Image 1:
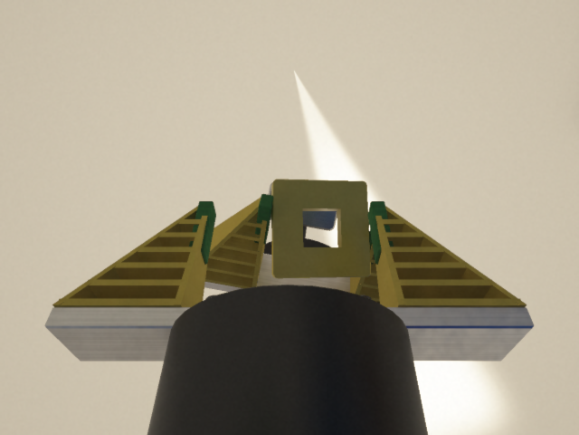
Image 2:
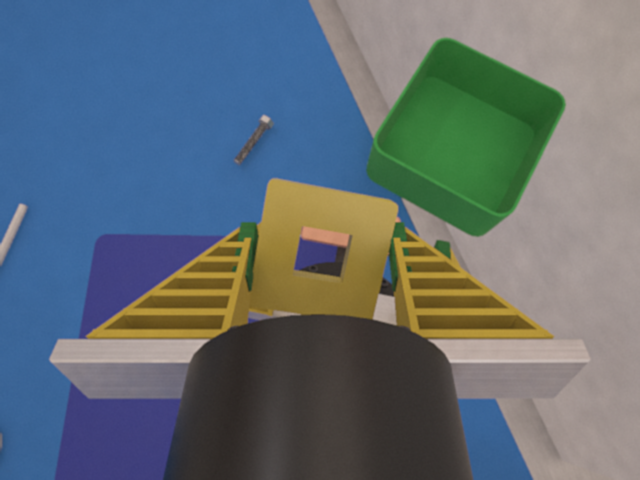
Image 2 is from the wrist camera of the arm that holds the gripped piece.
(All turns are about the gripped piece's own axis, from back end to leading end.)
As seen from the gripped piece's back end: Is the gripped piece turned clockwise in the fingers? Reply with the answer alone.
yes
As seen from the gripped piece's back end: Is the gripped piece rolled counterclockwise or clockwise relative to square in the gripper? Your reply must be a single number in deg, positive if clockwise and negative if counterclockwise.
11
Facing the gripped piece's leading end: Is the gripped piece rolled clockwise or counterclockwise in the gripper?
counterclockwise
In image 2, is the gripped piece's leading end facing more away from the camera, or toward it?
away
